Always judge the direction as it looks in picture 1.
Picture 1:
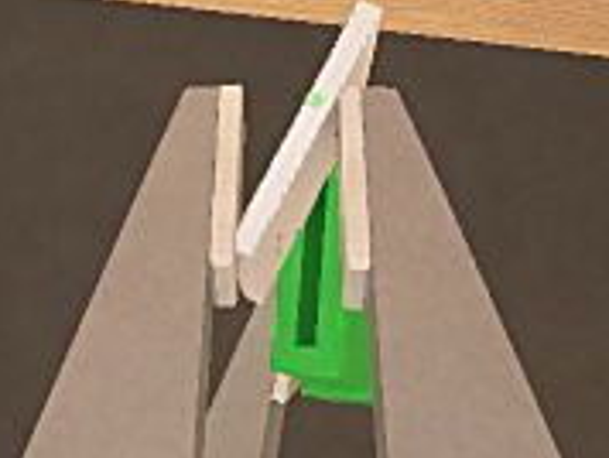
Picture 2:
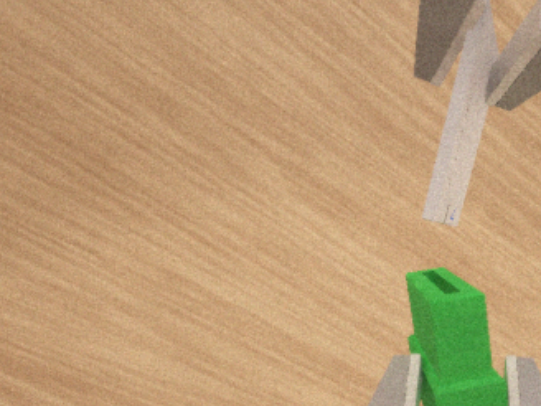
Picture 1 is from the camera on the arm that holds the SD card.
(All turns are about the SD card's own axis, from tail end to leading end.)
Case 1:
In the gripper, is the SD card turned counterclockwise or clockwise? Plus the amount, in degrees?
clockwise, 27.2 degrees
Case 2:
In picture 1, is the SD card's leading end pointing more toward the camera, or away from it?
away
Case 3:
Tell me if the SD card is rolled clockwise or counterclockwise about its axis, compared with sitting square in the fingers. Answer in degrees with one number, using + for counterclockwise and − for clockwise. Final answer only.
-27.2
